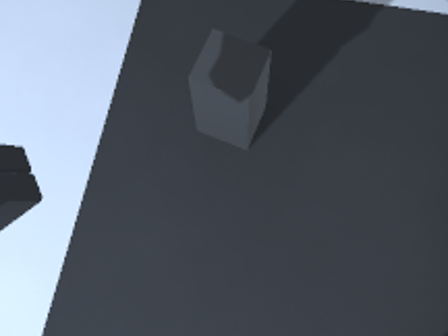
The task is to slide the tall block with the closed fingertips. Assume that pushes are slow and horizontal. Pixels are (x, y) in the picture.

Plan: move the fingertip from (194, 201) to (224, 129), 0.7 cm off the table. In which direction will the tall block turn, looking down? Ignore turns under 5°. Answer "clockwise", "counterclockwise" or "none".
none

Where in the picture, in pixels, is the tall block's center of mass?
(231, 93)
